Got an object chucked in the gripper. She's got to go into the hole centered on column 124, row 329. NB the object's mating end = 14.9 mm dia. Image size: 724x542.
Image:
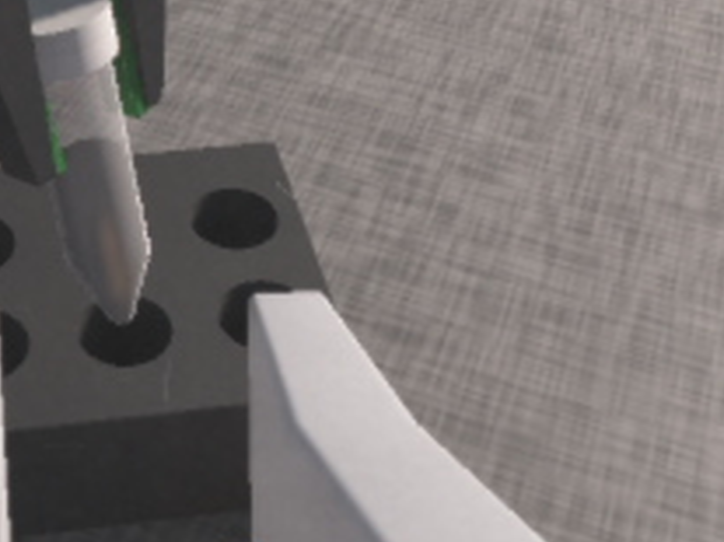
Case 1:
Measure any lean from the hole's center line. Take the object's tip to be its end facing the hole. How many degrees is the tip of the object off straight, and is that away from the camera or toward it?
11.4°, toward the camera
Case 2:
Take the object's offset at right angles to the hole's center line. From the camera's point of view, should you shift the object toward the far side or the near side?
The far side
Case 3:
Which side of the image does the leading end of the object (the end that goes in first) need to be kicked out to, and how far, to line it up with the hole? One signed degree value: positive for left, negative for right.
11.3°
